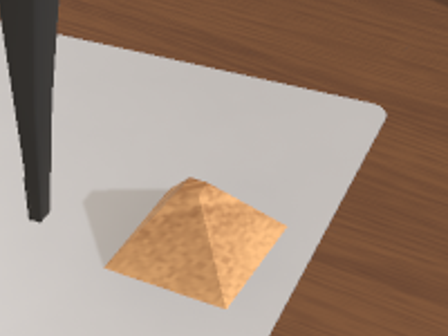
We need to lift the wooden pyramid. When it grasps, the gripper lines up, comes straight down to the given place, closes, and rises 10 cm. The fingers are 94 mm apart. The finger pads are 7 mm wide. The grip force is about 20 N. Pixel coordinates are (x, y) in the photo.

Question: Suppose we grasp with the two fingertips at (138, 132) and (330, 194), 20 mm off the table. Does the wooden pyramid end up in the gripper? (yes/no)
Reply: no
